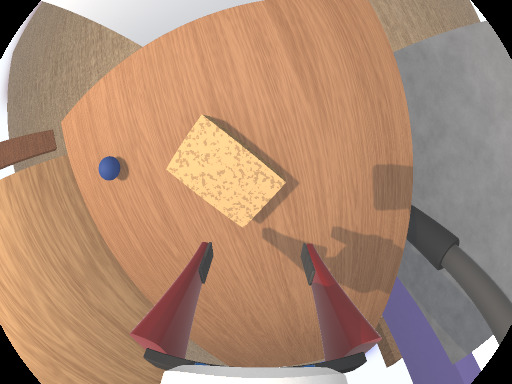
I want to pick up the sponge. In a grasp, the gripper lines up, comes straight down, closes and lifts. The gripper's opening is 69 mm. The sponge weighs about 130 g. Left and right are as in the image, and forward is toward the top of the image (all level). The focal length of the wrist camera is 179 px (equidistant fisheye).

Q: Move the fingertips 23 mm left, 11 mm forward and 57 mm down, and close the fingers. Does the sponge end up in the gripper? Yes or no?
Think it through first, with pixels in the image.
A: Open fingertips: (203, 205) and (269, 207)
Their height above the table: 15 mm
Way in: clear.
The fingers overlap it by 12 mm from their tips.
They meet a corner or a slope.
That's too steep for friction to hold.
Answer: No

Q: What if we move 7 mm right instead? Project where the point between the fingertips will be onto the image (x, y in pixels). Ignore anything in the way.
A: (266, 250)

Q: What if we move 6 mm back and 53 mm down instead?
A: (257, 223)
